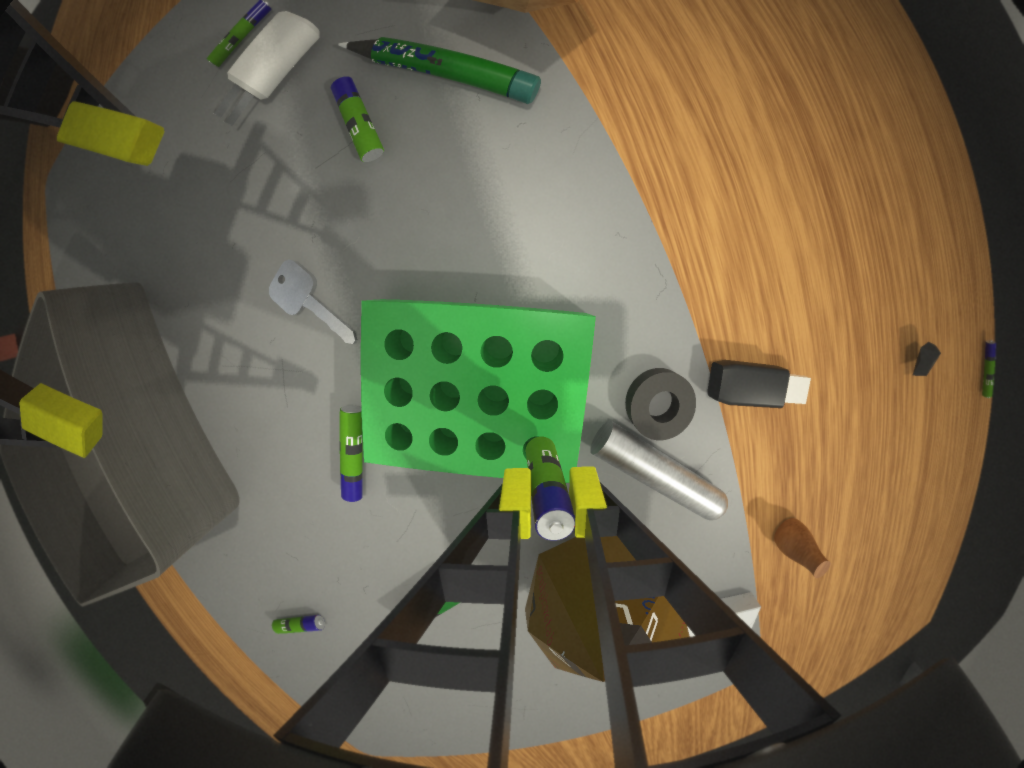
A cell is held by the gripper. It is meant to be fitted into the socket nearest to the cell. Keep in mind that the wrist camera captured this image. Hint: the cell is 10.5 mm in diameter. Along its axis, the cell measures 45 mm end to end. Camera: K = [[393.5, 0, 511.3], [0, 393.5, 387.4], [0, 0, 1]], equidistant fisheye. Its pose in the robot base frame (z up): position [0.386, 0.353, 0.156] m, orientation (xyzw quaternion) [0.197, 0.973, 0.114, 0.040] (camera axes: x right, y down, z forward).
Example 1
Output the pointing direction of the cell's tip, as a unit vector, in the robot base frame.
[0.03, -0.08, -1.00]
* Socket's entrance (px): (537, 450)

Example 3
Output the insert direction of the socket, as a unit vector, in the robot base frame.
[0.00, 0.00, -1.00]
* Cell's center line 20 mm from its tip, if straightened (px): (542, 475)

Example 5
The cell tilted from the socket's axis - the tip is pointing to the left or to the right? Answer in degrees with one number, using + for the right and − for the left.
-3

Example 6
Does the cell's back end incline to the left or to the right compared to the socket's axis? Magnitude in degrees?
3° right
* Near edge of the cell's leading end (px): (539, 436)
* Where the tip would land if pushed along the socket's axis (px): (539, 442)

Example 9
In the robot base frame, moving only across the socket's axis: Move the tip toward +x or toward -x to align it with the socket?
+x

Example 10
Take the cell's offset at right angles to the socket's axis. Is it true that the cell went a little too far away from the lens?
No

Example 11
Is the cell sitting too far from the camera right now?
No
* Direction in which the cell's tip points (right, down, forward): [-0.02, -0.29, 0.96]

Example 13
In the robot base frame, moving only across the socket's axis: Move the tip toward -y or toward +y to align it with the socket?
+y

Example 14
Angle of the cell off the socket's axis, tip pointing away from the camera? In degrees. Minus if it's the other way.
-4

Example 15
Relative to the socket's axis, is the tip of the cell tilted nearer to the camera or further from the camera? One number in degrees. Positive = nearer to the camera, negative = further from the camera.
4
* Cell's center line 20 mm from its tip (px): (546, 478)
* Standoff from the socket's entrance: 7 mm
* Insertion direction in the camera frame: [0.03, -0.24, 0.97]

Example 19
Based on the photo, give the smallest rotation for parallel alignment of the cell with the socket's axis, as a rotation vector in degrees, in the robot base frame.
[4, 2, 0]
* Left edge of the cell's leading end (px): (526, 451)
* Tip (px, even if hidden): (540, 449)
